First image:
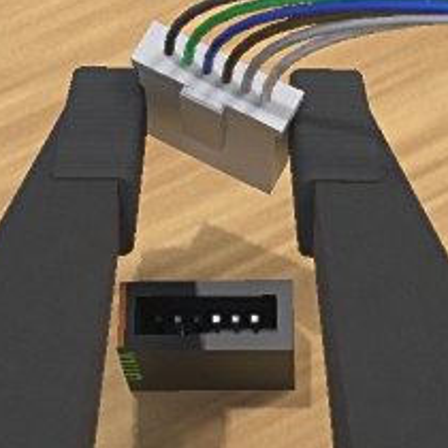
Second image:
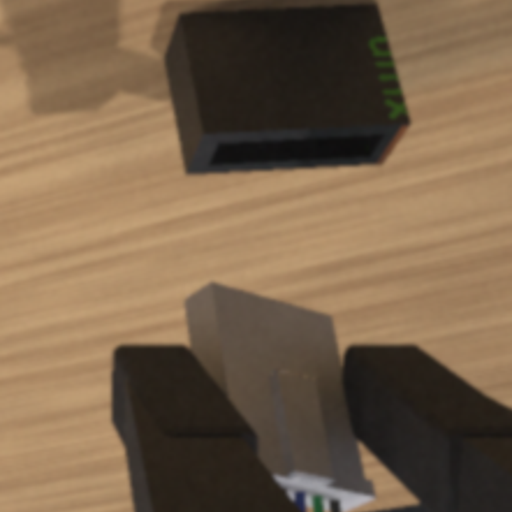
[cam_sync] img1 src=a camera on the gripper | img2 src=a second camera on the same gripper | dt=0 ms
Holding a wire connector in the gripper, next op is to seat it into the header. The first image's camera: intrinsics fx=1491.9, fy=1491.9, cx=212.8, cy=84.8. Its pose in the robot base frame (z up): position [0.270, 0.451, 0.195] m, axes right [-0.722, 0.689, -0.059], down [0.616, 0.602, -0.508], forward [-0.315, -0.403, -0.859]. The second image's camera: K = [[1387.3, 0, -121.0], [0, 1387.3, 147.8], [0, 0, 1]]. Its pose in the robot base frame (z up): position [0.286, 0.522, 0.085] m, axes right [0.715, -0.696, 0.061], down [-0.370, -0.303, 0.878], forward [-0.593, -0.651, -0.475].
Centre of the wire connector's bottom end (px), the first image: (216, 148)
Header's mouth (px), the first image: (205, 314)
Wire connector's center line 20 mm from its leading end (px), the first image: (216, 84)
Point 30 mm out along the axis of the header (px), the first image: (188, 213)
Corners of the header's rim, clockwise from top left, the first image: (135, 296), (276, 294), (277, 333), (133, 334)
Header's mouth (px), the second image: (295, 150)
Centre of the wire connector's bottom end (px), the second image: (258, 305)
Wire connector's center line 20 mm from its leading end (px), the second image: (286, 468)
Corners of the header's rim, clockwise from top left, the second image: (218, 142), (385, 134), (370, 157), (207, 165)
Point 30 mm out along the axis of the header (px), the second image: (357, 415)
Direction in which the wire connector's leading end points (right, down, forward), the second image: [0.00, -0.82, 0.57]
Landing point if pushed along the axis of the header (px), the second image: (241, 222)
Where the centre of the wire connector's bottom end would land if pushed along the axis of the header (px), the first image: (220, 186)
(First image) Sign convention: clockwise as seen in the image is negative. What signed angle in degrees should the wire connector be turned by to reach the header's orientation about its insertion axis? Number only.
27
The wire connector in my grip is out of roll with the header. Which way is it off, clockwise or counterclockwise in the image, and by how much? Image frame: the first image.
Clockwise, by 27°.
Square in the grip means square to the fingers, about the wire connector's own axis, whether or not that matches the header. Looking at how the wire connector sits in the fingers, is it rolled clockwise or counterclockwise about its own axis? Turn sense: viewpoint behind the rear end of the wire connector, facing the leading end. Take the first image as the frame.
Clockwise
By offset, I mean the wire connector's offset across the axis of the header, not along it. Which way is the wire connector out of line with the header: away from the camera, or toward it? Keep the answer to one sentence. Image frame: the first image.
It is out of line away from the camera.
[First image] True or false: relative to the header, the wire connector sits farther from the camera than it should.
True
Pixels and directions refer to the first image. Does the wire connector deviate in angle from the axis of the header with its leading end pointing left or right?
Left
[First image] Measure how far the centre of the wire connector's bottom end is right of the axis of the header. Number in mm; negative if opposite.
4.3
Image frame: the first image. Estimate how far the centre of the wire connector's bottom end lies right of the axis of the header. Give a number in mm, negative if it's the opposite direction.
4.3
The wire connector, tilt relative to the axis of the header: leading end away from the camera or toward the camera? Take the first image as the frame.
Away
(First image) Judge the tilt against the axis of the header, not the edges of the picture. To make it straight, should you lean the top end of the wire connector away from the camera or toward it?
away
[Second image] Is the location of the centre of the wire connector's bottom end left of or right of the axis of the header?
Left
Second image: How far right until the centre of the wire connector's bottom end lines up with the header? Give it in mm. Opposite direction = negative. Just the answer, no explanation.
7.6
